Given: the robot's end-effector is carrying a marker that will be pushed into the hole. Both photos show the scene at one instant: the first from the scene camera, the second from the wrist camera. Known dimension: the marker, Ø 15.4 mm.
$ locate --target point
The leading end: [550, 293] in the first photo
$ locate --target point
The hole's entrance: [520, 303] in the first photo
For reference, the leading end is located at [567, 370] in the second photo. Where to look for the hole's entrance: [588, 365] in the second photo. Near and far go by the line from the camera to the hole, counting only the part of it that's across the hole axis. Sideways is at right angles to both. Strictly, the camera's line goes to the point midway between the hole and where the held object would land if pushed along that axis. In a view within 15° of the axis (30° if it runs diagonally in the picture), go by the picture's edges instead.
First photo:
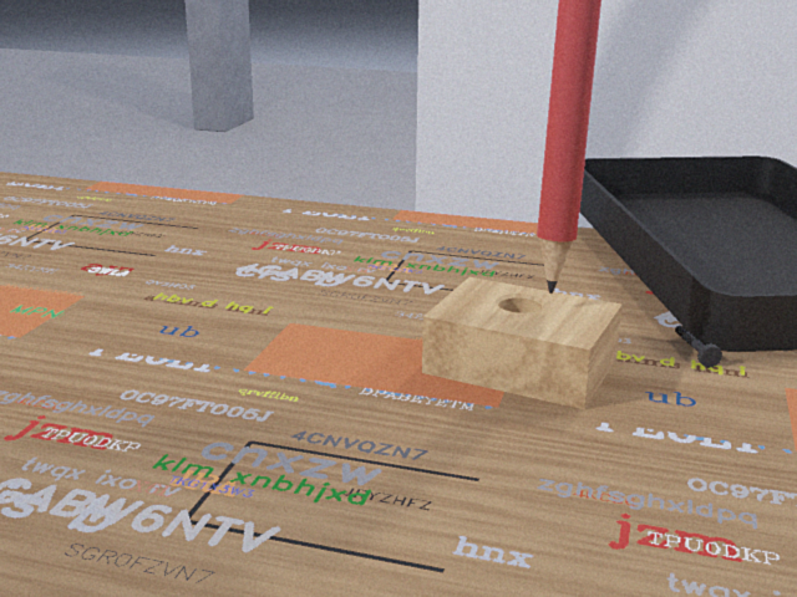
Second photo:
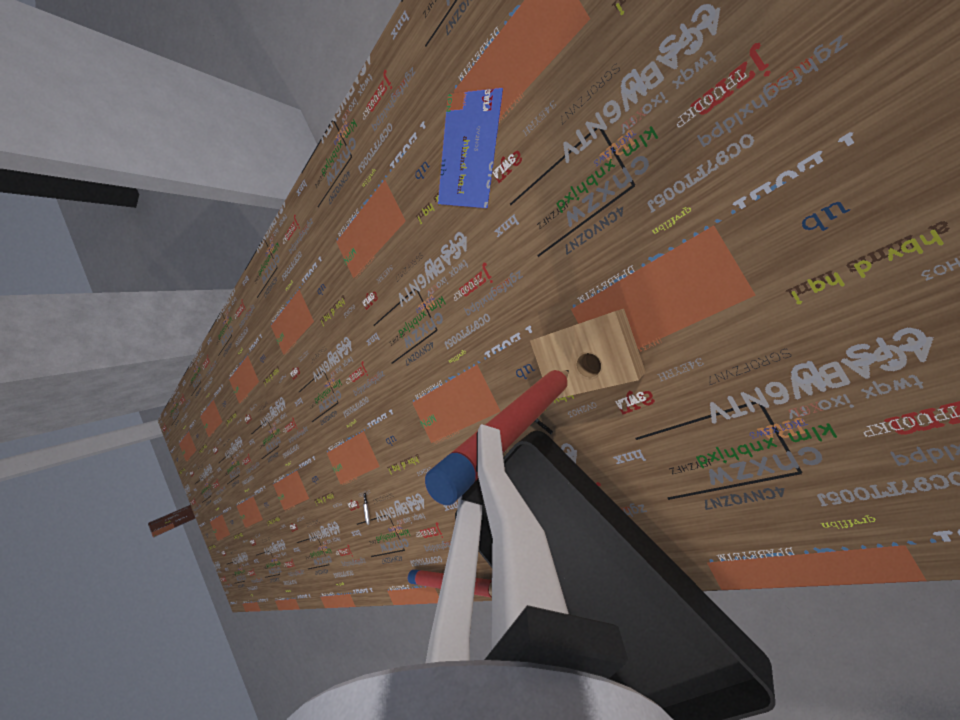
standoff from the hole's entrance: 7.0 mm
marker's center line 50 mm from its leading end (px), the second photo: [540, 395]
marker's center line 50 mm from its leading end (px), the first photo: [563, 167]
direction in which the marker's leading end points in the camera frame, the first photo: [-0.05, 0.95, 0.30]
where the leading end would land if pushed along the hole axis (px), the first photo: [549, 309]

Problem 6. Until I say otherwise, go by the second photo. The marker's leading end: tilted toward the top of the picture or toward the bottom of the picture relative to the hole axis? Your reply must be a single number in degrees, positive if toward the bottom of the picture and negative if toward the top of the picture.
-5

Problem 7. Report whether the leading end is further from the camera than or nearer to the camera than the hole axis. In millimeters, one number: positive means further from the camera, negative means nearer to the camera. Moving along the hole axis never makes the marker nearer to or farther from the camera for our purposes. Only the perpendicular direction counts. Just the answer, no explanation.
12.0
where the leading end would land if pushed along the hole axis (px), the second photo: [571, 368]
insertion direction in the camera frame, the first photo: [-0.01, 0.92, 0.38]
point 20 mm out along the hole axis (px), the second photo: [578, 371]

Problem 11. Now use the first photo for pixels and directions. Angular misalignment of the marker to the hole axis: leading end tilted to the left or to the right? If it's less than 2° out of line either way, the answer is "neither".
neither

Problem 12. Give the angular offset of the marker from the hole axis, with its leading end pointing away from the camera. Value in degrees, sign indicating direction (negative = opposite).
-5

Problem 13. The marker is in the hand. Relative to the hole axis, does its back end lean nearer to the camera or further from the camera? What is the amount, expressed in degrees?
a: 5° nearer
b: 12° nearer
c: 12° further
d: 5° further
d
